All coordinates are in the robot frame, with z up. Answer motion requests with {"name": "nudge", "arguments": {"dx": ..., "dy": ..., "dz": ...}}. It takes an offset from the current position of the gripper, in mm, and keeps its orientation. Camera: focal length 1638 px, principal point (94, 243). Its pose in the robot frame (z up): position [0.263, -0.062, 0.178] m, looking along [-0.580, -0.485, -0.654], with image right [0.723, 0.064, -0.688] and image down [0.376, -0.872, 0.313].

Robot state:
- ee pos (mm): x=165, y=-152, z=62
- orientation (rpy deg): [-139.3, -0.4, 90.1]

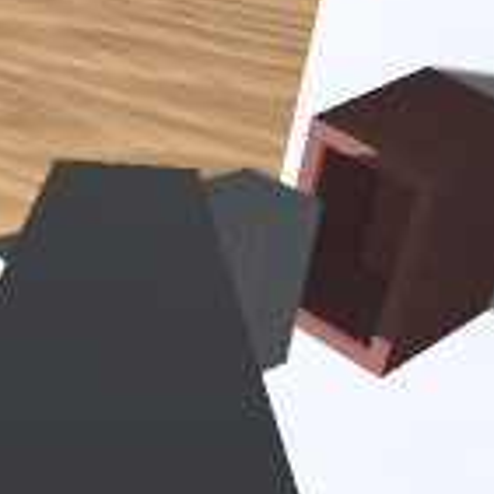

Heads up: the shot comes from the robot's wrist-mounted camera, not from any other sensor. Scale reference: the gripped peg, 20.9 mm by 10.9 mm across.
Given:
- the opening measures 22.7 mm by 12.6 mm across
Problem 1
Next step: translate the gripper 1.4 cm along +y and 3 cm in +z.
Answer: {"name": "nudge", "arguments": {"dx": 0, "dy": 14, "dz": 30}}

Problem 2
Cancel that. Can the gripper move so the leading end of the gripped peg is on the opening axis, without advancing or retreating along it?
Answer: {"name": "nudge", "arguments": {"dx": 4, "dy": 0, "dz": 0}}

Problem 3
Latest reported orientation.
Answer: [-139.3, -0.4, 90.1]
